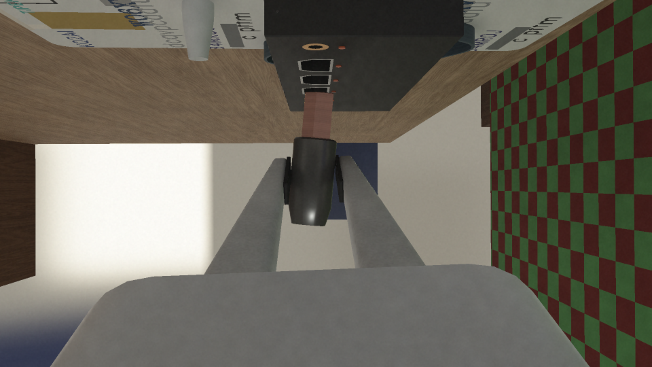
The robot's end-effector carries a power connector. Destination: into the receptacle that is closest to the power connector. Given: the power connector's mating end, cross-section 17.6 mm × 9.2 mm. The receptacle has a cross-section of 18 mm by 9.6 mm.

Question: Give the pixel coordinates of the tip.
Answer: [319, 95]
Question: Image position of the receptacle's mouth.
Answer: [315, 65]
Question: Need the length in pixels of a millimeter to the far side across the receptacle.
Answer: 0.7
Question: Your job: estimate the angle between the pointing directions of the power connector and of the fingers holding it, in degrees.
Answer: 72°
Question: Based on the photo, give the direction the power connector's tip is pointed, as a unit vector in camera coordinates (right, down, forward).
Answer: [0.09, -1.00, 0.00]
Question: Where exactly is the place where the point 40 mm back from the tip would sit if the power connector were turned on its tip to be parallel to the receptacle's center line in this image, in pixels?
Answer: [319, 214]
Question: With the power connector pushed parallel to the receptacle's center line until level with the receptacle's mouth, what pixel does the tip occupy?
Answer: [319, 68]
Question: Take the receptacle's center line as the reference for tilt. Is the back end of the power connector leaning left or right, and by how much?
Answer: Left, 5°
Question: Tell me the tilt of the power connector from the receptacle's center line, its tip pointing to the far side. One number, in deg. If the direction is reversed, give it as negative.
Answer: 0
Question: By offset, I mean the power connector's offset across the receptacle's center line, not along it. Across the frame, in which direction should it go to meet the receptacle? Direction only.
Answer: left
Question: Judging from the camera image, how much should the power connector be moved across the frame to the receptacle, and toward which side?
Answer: 1.2 mm toward the left
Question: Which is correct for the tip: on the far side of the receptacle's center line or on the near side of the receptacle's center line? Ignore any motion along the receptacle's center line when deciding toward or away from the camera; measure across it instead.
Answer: far side
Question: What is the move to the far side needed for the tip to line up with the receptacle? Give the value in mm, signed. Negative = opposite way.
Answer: -3.7
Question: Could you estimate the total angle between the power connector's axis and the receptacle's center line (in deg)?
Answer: 5°
